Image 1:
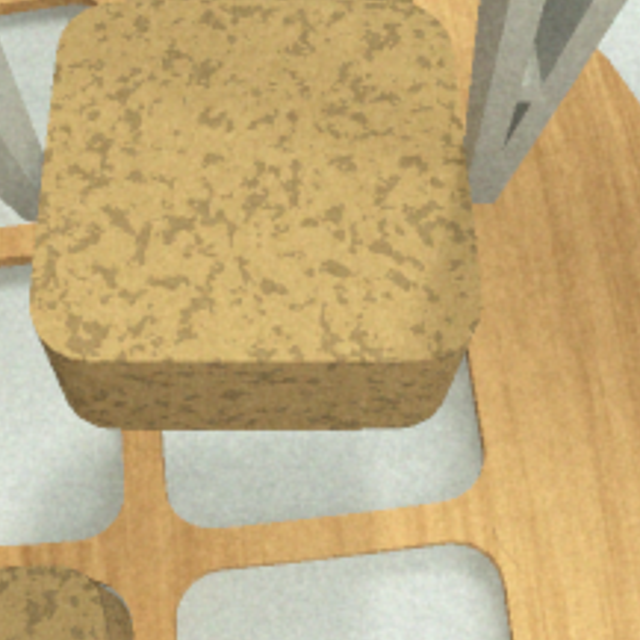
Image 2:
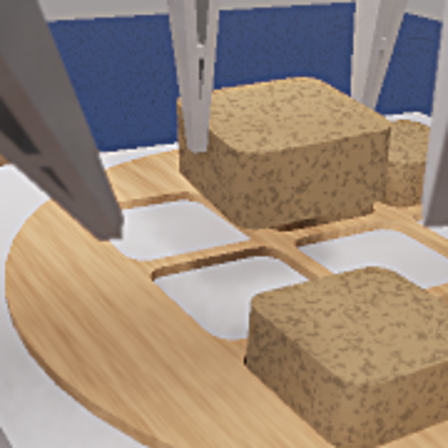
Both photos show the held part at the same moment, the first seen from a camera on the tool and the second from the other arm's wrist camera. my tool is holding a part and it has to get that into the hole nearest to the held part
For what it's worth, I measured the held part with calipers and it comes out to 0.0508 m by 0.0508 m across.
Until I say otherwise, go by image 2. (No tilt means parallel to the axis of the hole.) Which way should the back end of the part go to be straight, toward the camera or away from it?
Away from the camera, by 5°.
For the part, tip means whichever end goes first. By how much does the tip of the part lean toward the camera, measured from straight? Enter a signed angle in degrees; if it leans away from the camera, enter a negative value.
-5°
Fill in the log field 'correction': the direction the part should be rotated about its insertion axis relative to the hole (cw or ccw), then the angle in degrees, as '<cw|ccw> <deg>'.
ccw 5
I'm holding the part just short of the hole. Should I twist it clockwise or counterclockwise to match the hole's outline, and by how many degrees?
Counterclockwise, 5 degrees.
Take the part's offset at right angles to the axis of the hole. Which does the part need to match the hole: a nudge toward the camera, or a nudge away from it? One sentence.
It needs a nudge toward the camera.
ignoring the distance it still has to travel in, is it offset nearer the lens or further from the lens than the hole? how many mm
further from the lens, 0.9 mm
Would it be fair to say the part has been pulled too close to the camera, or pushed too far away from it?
pushed
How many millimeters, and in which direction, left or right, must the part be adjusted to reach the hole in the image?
6.9 mm, left
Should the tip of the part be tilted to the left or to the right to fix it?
The tip should be tilted to the left.
